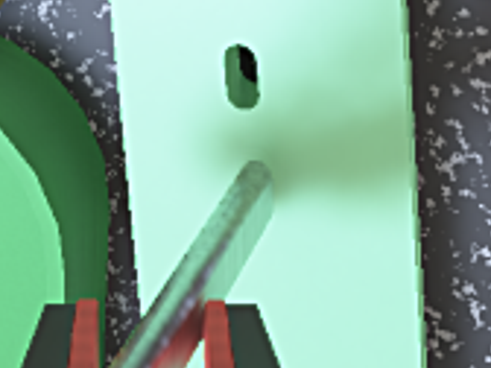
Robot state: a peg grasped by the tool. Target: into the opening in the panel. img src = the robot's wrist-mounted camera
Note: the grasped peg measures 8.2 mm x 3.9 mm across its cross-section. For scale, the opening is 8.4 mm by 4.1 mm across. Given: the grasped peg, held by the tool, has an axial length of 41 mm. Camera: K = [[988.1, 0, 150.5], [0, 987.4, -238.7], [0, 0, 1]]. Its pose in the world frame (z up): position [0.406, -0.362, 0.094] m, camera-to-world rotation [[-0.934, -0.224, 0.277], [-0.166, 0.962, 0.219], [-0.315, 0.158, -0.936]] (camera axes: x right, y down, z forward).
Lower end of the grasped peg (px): (258, 190)
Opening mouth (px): (241, 77)
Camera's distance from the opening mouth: 12.6 cm
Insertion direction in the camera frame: [0.31, -0.16, 0.94]
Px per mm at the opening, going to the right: 8.5
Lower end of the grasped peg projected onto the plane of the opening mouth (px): (261, 181)

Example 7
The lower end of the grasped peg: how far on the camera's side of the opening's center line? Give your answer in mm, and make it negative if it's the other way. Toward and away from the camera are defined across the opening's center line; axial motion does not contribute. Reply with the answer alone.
-11

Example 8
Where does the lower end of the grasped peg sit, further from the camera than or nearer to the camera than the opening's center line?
Further

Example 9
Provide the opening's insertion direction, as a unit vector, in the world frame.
[0.00, 0.00, -1.00]

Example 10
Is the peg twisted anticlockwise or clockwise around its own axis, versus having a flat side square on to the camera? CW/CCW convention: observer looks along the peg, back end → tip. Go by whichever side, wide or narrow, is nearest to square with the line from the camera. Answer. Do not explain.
Anticlockwise

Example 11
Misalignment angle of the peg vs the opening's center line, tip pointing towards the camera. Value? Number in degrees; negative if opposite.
+3

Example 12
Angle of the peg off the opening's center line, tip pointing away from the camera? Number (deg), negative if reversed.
-3

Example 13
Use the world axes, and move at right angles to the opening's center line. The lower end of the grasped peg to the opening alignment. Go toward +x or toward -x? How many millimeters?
5 mm +x

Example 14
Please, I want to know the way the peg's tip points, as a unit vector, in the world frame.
[-0.12, -0.03, -0.99]

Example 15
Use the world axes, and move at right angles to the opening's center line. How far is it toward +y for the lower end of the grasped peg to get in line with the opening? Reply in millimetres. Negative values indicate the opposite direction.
-13

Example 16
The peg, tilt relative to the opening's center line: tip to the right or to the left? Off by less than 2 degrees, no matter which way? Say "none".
Right

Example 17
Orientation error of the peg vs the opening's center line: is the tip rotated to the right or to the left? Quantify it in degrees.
7 degrees right
